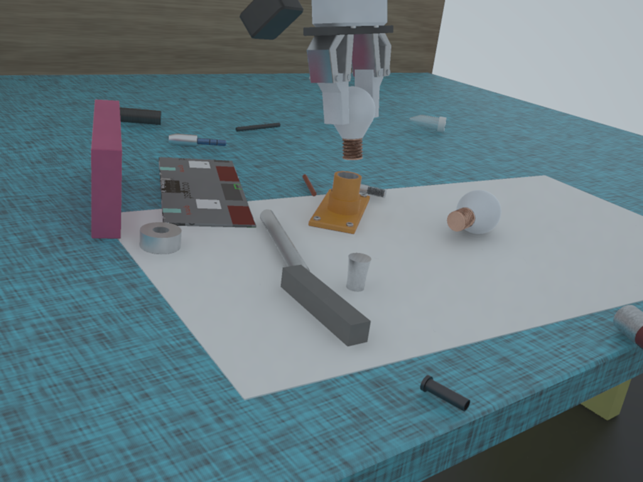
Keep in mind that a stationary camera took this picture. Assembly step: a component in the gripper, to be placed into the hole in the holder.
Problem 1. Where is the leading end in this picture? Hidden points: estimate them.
(352, 158)

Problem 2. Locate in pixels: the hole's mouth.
(348, 175)

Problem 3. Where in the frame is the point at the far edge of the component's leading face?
(353, 156)

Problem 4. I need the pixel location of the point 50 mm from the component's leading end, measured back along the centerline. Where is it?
(351, 95)

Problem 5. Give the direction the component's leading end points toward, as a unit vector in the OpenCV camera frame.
[0.03, 0.96, 0.29]

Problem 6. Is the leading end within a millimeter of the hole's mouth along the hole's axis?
no

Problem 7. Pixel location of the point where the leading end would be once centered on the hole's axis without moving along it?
(350, 156)

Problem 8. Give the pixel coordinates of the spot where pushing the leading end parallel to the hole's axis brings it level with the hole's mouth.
(349, 177)

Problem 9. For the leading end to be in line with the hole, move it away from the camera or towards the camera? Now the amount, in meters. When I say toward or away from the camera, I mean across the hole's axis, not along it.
Hard to tell from this view: probably between 0.002 m away and 0.014 m away. I'd look again from closer, or from another side.

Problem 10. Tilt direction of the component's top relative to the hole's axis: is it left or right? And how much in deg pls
left, 9°

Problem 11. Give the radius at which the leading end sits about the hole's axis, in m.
0.006 m
